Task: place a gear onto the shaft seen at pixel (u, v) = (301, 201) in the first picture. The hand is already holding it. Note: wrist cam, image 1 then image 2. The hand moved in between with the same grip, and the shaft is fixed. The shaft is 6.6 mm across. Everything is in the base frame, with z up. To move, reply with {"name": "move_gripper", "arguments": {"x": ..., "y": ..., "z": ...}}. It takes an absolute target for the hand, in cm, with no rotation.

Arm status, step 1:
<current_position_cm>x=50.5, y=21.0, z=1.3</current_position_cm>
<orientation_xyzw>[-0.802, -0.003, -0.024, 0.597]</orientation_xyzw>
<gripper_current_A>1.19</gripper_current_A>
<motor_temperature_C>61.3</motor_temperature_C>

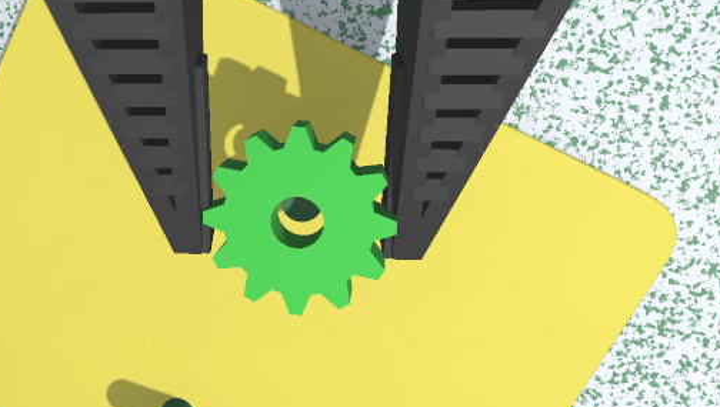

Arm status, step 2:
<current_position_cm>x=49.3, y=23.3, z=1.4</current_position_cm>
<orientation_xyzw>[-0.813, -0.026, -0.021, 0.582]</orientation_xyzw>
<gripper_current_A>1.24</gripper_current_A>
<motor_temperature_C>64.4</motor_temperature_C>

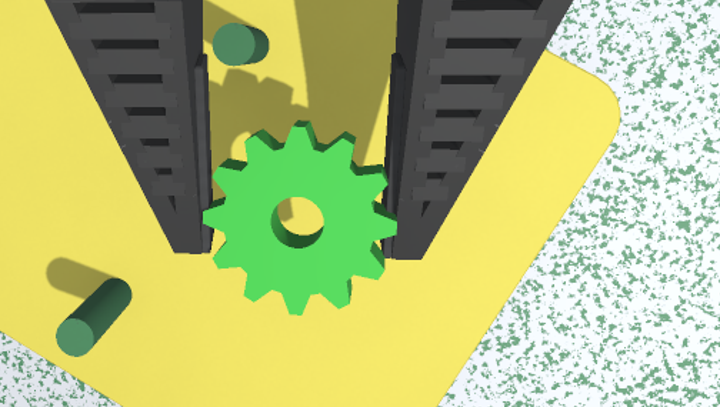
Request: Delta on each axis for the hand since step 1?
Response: x=-1.2, y=2.3, z=0.1
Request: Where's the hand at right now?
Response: x=49.3, y=23.3, z=1.4
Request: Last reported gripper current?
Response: 1.24 A
